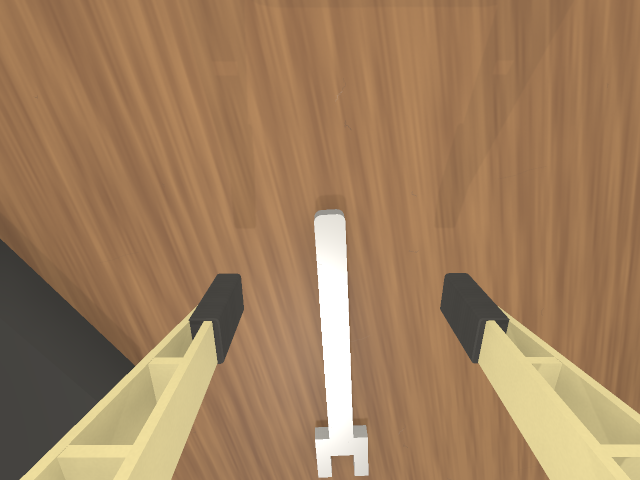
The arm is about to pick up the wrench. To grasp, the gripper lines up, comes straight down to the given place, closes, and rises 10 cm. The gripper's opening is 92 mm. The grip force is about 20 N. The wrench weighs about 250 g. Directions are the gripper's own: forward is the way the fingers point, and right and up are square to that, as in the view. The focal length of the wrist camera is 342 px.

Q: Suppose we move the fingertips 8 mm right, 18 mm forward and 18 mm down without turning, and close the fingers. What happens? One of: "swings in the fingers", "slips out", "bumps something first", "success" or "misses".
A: misses

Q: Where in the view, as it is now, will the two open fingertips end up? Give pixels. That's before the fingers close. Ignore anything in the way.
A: (268, 306) and (442, 305)

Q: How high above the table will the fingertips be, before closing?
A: 17 mm
